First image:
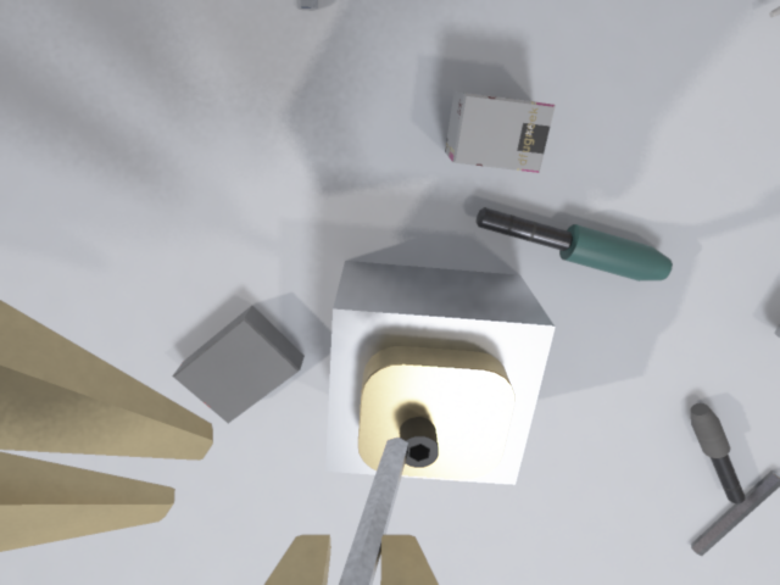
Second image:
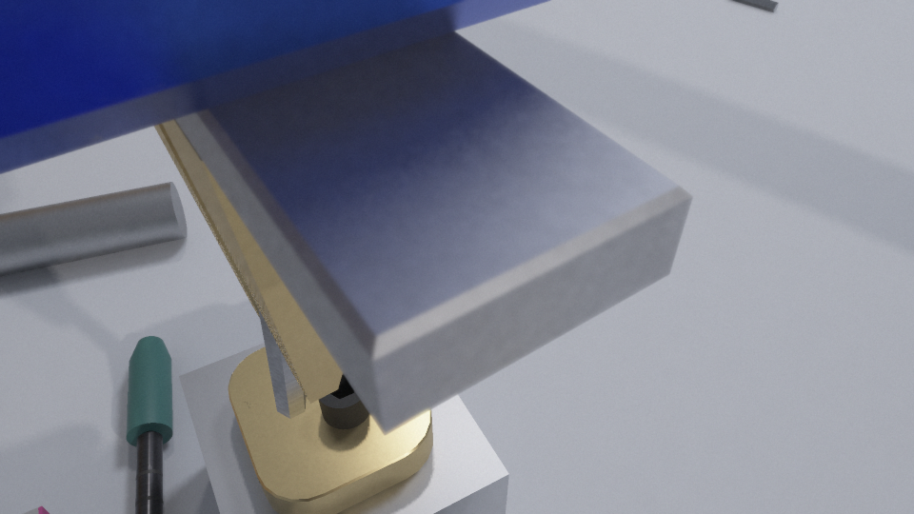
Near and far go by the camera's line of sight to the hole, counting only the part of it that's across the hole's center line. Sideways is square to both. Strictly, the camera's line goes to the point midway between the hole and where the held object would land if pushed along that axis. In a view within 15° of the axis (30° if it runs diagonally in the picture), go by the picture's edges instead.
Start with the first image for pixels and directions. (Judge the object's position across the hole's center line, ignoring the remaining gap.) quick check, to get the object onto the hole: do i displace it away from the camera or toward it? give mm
away from the camera, 11.7 mm
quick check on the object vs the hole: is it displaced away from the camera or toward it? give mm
toward the camera, 11.7 mm
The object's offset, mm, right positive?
-5.1 mm
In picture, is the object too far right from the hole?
No
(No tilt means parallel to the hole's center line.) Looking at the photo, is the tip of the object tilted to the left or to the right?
To the right.
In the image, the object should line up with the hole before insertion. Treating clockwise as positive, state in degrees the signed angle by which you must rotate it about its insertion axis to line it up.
+5.0°
